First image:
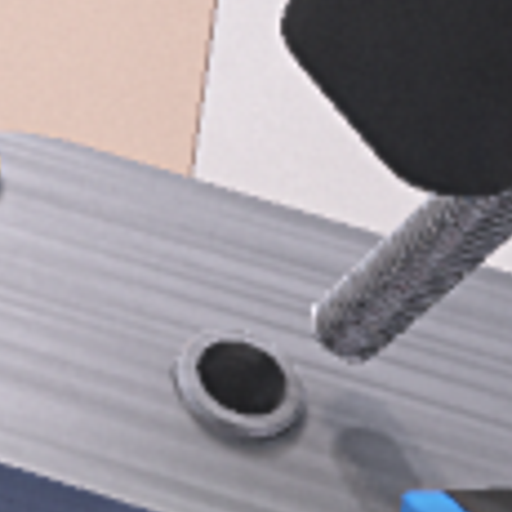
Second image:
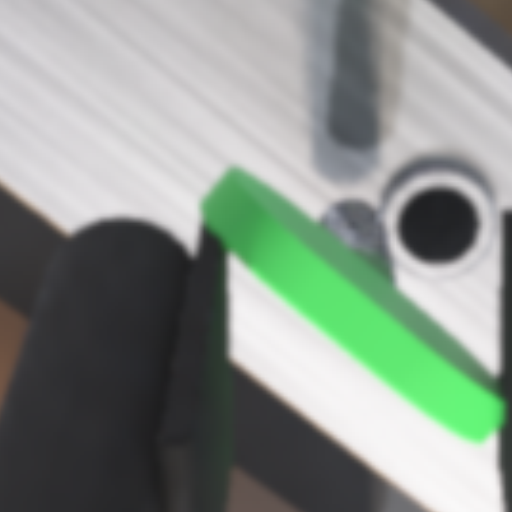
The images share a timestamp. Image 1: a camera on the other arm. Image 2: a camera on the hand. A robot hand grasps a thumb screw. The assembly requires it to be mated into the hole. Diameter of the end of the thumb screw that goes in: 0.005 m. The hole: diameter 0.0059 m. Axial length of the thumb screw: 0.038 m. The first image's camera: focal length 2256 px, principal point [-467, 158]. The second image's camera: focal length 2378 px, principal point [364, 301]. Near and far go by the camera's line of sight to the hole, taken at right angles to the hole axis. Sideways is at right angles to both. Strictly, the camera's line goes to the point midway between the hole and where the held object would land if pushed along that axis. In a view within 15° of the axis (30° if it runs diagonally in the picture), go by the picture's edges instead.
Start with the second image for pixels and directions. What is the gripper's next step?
Swing the thumb screw's back end 10° away from the camera, pivoting on its leading end. Shift the thumb screw 6 mm right and 2 mm away from the camera. Then push it straight in.
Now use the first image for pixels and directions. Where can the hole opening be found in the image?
[242, 377]
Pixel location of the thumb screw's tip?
[344, 329]
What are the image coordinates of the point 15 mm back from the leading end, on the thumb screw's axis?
[470, 215]
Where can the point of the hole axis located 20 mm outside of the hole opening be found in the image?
[354, 182]
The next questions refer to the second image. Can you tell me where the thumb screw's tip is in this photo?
[351, 233]
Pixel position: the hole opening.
[438, 225]
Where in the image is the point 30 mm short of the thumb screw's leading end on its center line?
[357, 304]
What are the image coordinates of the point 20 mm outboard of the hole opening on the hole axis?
[467, 322]
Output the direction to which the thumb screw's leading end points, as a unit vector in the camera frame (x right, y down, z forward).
[-0.02, -0.16, 0.99]
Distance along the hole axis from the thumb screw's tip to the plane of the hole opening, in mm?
3 mm
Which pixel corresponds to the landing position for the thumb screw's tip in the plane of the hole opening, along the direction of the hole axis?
[349, 219]
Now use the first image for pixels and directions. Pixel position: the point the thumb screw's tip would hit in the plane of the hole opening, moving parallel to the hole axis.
[326, 359]
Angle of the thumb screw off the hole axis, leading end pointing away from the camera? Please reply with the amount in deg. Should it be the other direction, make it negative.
3
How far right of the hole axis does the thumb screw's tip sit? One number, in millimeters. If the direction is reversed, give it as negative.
4
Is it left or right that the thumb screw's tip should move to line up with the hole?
Left
